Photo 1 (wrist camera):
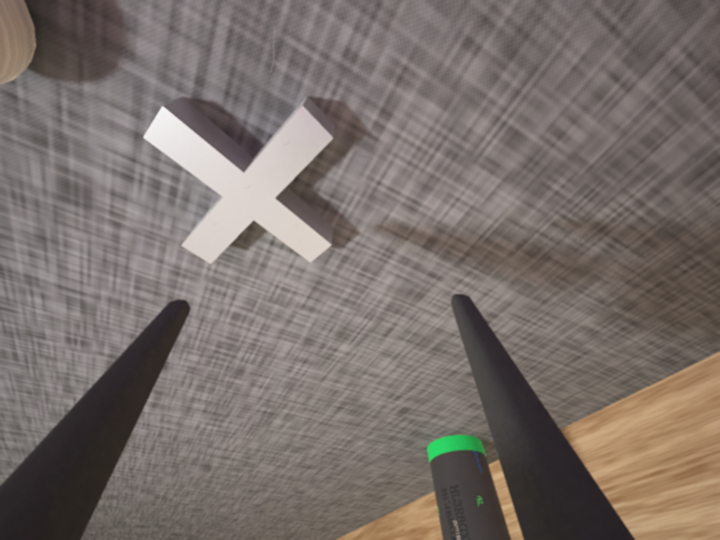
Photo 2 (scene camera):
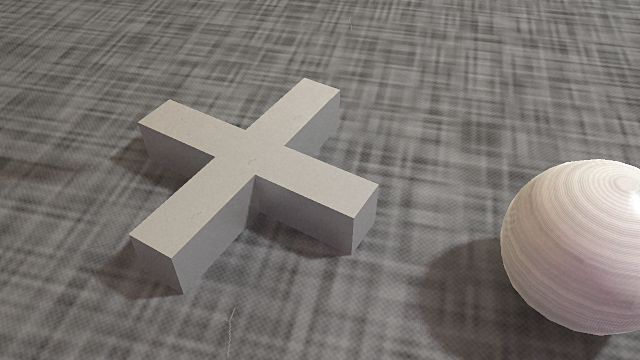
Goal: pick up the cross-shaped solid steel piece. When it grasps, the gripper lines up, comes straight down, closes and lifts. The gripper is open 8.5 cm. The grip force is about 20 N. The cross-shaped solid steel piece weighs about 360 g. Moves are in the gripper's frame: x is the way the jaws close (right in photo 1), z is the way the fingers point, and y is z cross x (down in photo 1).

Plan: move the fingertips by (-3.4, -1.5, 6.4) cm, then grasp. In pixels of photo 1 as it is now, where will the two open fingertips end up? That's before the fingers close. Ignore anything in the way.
(158, 180) and (347, 177)

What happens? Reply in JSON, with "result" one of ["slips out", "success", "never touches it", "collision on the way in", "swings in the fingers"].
{"result": "success"}
